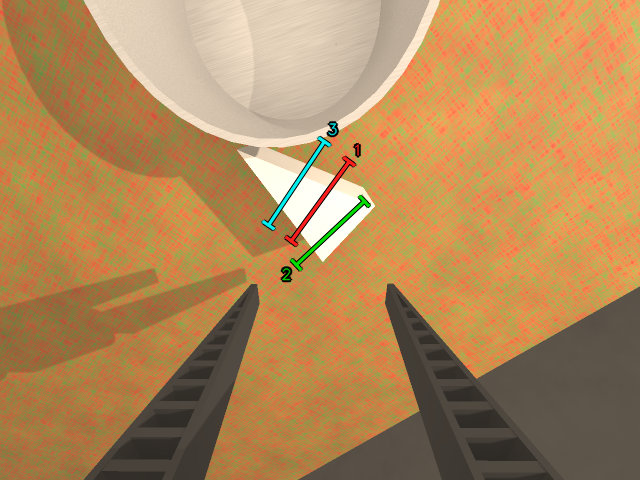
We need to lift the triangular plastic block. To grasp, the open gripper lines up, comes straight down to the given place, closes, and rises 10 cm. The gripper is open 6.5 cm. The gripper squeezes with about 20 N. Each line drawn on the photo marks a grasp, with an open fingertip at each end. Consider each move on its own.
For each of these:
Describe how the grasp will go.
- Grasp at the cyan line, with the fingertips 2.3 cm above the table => A finger hits the pan on the way in.
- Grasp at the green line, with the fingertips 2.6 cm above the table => A finger hits the triangular plastic block on the way in.
